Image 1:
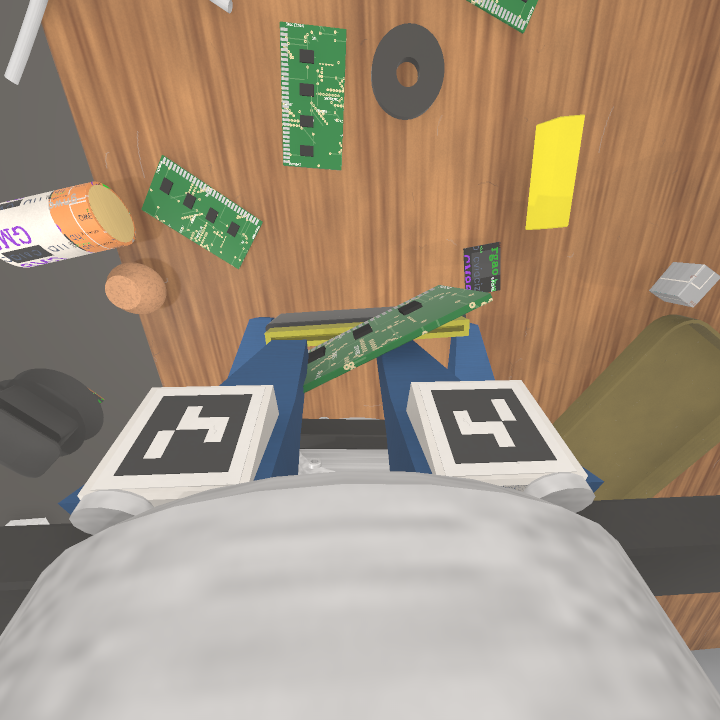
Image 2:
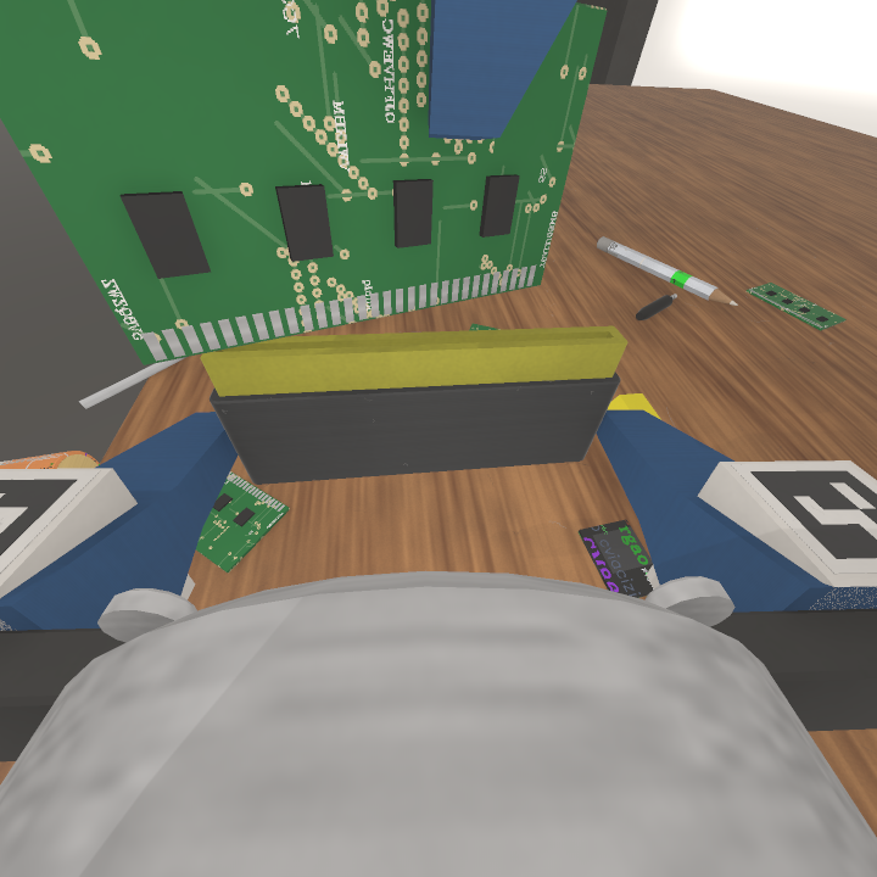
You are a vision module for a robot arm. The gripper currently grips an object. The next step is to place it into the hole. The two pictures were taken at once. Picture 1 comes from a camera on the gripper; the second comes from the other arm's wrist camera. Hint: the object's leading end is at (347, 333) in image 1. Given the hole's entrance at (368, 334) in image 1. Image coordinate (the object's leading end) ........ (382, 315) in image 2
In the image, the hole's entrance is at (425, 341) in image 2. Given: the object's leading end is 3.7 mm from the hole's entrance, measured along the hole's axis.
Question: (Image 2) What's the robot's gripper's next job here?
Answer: Twist the object 23 deg clockwise, as seen from its tail end. Move the object 6.6 mm right and 1.4 mm to the near side. Then push it straight in.
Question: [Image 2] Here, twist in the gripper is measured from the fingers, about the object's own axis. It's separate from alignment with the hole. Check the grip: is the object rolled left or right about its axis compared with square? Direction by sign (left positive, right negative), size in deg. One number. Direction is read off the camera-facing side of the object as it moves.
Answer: -26
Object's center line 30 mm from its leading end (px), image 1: (351, 360)
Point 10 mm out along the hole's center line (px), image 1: (370, 342)
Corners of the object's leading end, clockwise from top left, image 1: (262, 373), (435, 286), (437, 291), (264, 377)
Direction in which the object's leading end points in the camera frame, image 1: [-0.06, -0.28, 0.96]
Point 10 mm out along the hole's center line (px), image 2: (425, 278)
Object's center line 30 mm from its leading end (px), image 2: (366, 28)
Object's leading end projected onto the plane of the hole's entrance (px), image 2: (384, 336)
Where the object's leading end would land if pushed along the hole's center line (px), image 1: (347, 330)
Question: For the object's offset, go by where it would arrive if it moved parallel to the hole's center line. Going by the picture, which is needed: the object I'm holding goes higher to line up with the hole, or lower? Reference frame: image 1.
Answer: lower
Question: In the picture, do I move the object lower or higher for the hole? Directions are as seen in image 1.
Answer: Move it lower in the picture.
